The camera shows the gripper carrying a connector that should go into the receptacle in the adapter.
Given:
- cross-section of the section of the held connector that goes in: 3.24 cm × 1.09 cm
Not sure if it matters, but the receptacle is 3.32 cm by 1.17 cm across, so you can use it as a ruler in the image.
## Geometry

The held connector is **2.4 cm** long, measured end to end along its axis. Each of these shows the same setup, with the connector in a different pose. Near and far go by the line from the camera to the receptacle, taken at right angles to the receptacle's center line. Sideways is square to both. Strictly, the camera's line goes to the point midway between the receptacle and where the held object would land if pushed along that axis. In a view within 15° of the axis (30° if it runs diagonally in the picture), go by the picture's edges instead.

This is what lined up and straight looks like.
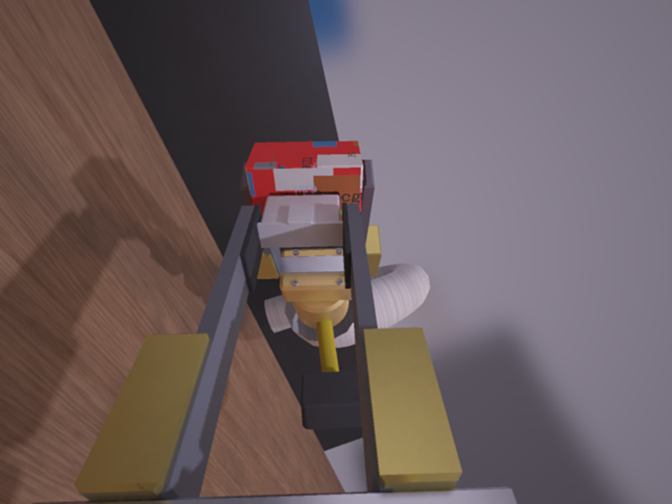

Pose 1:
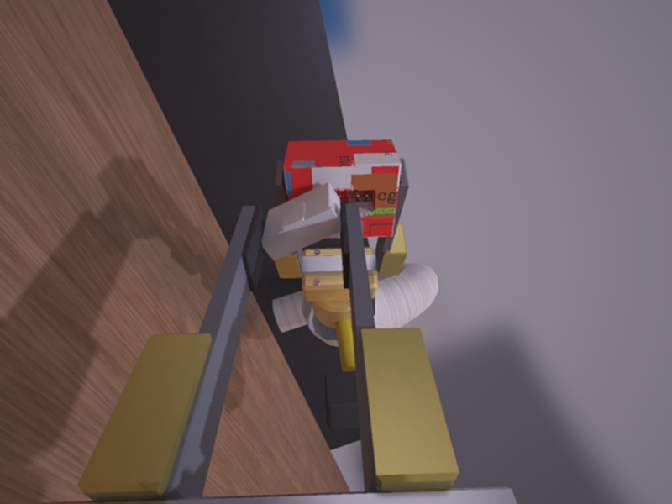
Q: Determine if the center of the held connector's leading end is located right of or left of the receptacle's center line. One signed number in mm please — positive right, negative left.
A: -17
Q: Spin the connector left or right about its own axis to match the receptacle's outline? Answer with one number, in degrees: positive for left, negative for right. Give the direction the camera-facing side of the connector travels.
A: -27
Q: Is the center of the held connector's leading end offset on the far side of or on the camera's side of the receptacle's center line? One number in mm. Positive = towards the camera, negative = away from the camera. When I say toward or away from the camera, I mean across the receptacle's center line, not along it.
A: -1
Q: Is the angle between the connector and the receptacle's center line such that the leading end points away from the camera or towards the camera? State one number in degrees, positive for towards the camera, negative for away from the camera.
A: 0
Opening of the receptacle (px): [339, 201]

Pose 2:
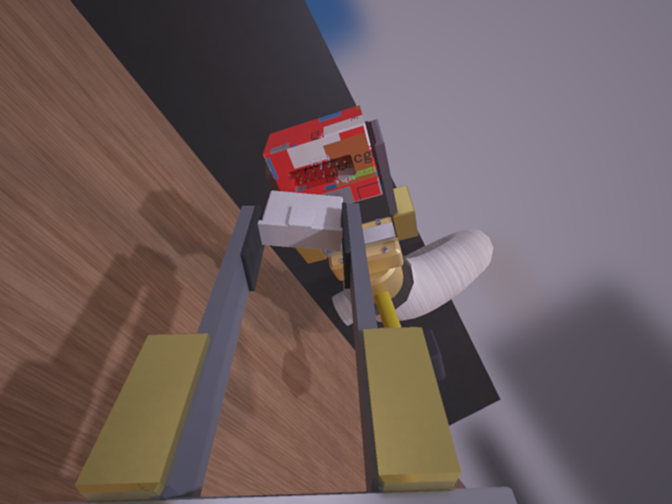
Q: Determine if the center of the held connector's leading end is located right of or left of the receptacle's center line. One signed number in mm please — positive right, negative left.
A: -7
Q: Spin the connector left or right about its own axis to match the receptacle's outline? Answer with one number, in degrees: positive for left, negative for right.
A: +21
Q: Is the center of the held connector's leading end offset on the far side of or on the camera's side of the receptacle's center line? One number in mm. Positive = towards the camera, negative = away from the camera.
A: -4
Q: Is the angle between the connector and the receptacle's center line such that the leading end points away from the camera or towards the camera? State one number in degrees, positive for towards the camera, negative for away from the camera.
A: +6
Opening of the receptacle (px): [322, 173]

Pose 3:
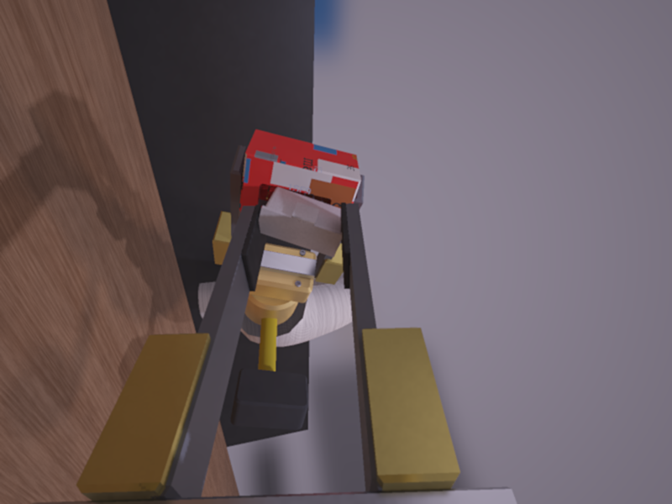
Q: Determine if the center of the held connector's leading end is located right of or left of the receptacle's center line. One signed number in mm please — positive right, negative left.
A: +6
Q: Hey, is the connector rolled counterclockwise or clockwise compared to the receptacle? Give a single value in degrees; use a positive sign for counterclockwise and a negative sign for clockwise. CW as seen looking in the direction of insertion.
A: -4
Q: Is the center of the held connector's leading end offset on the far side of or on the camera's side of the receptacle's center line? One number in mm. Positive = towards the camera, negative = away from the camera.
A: -1
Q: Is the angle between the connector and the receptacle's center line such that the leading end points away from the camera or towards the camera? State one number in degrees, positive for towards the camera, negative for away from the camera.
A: -5
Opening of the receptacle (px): [294, 202]

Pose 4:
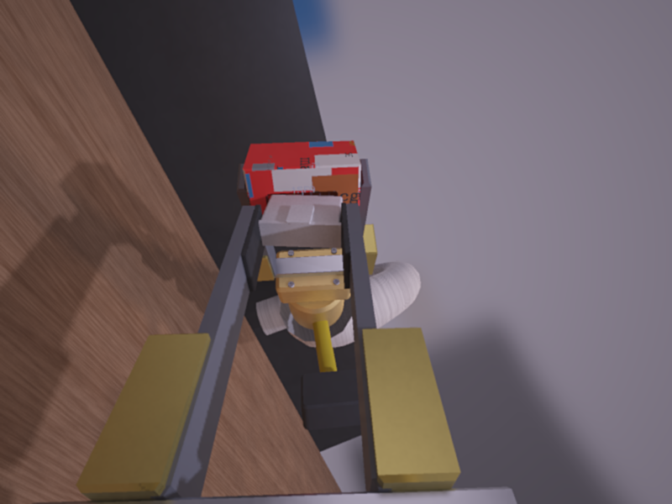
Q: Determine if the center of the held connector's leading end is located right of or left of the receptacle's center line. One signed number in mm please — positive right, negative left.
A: +2
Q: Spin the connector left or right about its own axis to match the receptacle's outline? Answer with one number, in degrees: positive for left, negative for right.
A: 0
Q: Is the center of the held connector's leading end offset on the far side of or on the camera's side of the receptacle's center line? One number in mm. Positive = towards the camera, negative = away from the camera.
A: 0
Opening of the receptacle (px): [302, 203]

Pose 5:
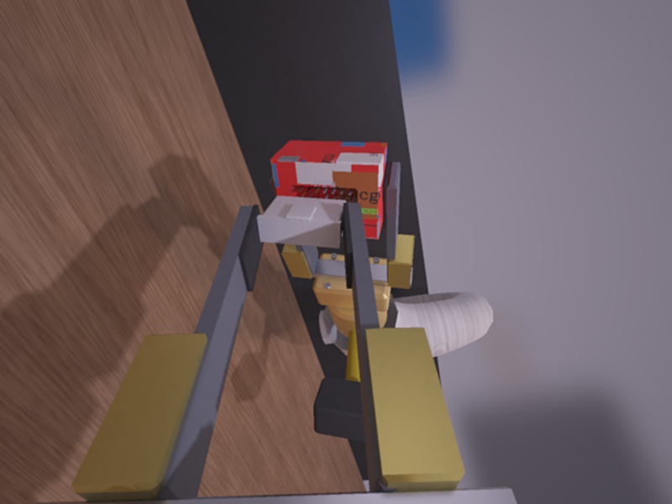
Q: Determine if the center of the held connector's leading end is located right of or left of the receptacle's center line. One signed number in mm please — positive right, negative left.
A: -3
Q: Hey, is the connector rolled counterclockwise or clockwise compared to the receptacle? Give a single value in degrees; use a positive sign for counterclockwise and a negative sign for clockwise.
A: -2
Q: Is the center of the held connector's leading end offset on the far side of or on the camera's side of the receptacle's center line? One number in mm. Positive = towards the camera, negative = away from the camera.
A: -3
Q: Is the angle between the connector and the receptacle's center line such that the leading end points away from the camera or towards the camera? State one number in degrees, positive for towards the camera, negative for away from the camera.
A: -5
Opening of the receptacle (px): [323, 198]

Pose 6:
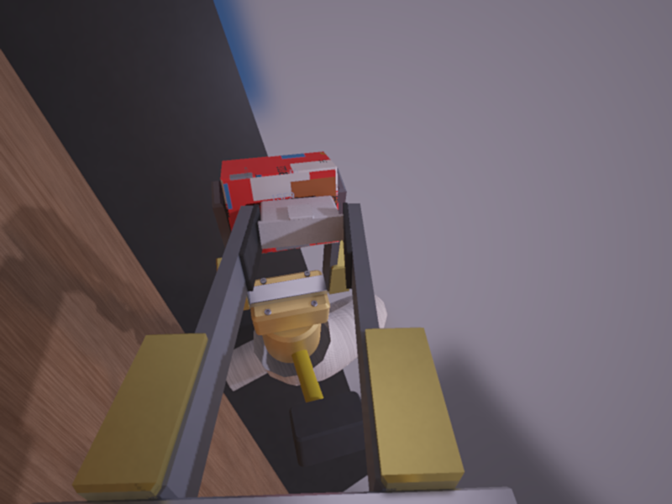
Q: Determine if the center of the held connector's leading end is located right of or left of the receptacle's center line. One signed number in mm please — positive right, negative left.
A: +7
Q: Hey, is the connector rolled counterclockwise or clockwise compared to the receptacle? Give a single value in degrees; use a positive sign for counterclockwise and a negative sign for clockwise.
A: -1
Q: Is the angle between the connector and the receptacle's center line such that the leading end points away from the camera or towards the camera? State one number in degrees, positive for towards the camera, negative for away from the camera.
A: -1
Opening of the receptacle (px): [282, 211]

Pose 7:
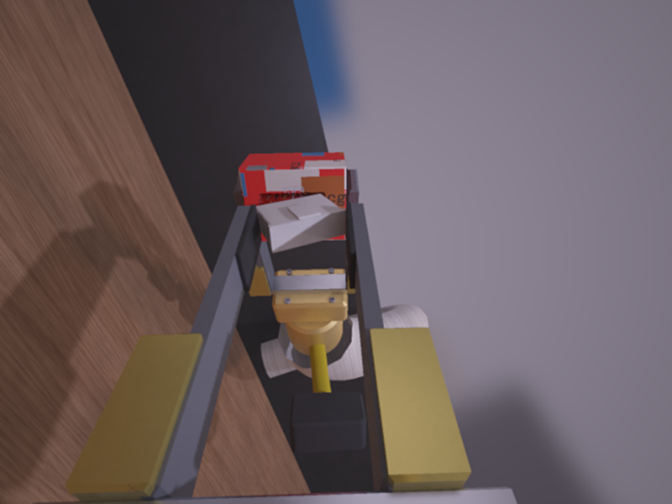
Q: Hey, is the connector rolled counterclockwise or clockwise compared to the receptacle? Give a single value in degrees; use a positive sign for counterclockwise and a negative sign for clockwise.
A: 0
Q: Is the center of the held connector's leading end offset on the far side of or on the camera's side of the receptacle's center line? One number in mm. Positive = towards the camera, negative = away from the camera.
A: +2
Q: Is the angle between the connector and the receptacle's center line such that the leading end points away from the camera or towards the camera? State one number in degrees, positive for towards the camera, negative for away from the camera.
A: -8
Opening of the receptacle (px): [292, 203]
